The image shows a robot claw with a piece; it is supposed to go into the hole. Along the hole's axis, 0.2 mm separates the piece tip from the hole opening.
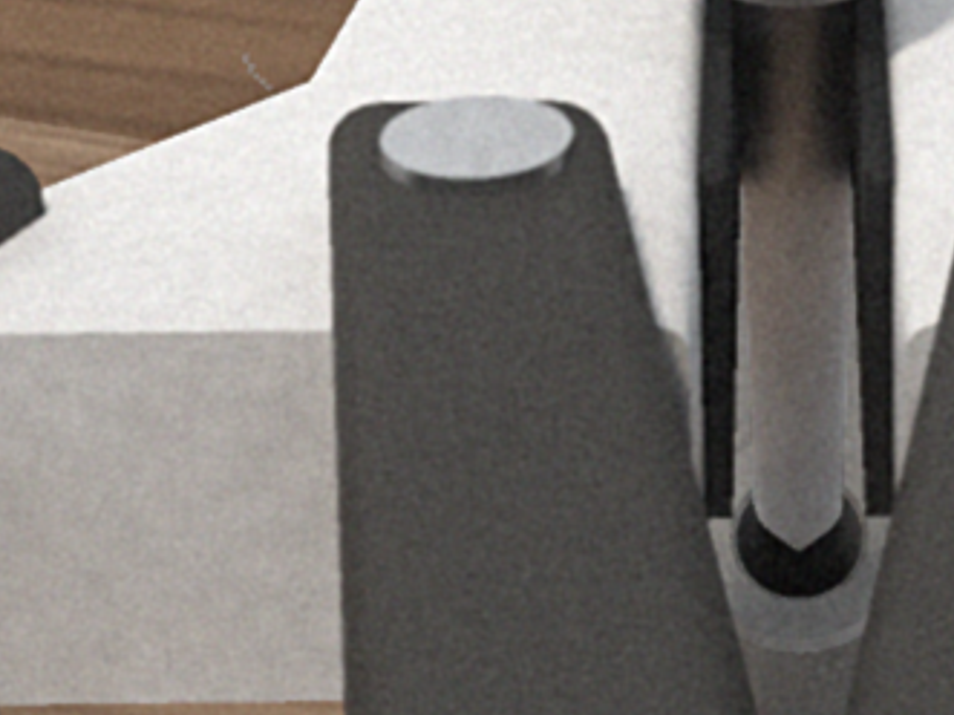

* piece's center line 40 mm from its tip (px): (795, 88)
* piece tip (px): (799, 543)
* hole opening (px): (799, 535)

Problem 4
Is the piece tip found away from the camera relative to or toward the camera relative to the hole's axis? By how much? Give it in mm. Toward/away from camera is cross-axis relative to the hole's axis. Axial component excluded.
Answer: 0 mm

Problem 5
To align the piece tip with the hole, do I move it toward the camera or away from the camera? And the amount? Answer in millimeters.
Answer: 0 mm
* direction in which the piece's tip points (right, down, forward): [-0.01, 0.50, 0.87]

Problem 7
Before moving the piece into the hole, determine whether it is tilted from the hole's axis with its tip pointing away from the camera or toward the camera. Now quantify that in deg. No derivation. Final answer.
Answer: 0 degrees
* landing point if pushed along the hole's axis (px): (799, 545)
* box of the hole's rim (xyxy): [736, 476, 861, 596]
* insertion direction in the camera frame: [-0.01, 0.50, 0.87]
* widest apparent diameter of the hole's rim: 126 px
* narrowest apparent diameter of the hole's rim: 120 px
